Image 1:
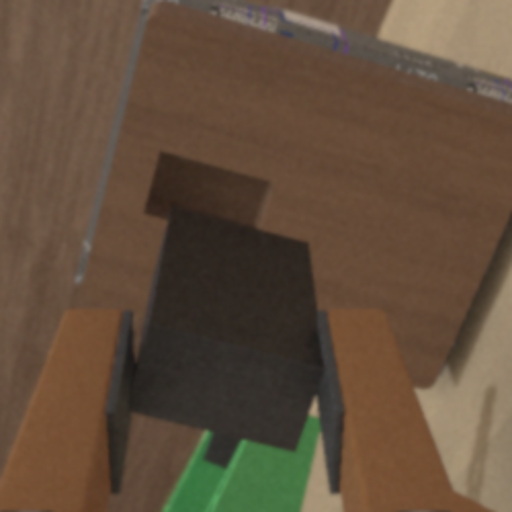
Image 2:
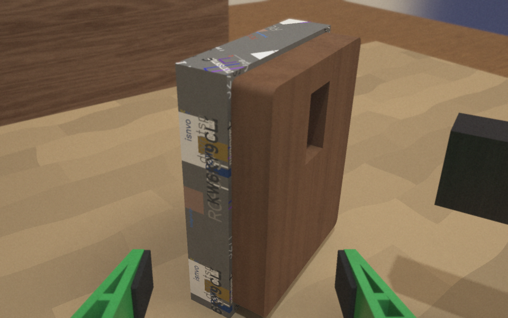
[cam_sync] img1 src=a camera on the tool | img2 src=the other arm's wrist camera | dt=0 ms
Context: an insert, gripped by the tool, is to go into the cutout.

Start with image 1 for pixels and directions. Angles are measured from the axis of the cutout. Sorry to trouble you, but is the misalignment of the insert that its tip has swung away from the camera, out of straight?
Yes
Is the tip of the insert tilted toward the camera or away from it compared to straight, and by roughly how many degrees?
Away from the camera, 1.8°
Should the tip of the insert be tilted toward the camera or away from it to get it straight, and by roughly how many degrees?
Toward the camera, 1.8°
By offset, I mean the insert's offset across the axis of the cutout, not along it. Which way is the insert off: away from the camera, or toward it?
toward
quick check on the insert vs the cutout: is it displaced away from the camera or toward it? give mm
toward the camera, 3.6 mm
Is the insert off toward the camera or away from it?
toward
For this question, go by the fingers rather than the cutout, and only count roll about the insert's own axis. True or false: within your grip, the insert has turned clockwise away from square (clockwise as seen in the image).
True
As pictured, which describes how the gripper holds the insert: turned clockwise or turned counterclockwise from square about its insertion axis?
It's held turned clockwise from square.
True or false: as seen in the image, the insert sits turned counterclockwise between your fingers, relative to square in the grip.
False
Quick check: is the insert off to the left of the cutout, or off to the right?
It's off to the right.
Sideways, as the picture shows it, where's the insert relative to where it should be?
Too far right
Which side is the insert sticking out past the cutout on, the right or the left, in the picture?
right
